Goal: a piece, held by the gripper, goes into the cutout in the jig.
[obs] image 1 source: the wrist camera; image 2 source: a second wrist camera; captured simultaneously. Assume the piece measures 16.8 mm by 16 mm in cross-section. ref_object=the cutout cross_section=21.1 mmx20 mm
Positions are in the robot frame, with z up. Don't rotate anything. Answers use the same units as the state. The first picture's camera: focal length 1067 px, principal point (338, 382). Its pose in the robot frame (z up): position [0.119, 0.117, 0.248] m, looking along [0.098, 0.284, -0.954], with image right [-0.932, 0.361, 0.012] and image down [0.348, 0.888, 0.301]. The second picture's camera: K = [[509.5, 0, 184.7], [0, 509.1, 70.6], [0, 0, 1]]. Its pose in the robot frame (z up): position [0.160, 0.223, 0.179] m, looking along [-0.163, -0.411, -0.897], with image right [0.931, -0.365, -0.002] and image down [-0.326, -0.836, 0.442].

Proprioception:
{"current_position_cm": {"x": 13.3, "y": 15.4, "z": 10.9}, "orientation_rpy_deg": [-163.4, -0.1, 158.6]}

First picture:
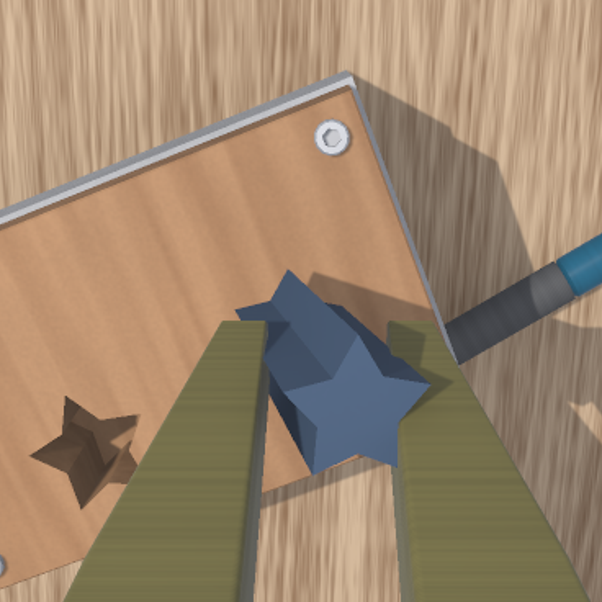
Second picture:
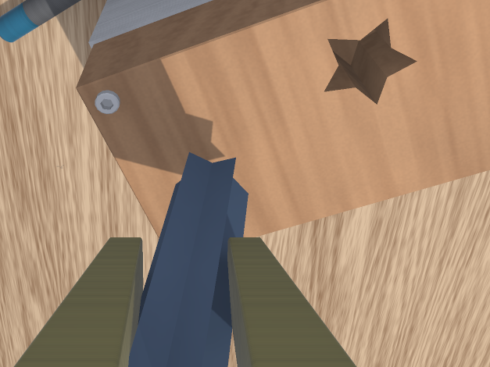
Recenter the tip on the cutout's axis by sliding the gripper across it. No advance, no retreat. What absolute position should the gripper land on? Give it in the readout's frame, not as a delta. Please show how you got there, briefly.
Now at {"x": 13.3, "y": 15.4, "z": 10.9}
Move by {"x": 4.1, "y": 1.1, "z": 0.0}
x: 13.3 + 4.1 = 17.4
y: 15.4 + 1.1 = 16.5
z: 10.9 + 0.0 = 10.9
=> {"x": 17.4, "y": 16.5, "z": 10.9}
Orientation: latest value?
[-163.4, -0.1, 158.6]
